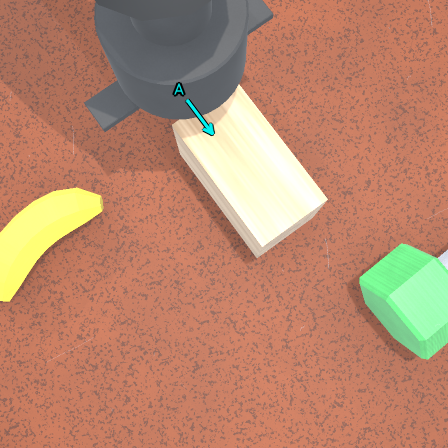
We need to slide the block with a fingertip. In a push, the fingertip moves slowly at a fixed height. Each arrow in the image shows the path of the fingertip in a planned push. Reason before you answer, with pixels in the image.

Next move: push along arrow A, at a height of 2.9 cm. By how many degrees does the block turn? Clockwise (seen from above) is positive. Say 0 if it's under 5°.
Center of mass: (247, 174)
Path: (187, 100) to (212, 133)
Looking along the push, its line passes 0.1 cm right of the center of mass.
That leaves almost no lever to turn it.
Answer: 0
